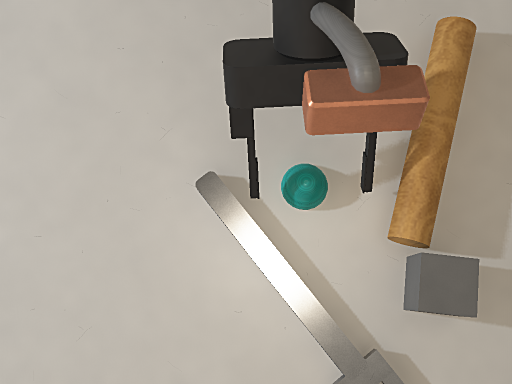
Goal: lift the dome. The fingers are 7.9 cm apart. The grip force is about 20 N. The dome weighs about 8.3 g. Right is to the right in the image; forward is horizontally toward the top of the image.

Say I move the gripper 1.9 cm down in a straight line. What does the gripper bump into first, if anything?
The table
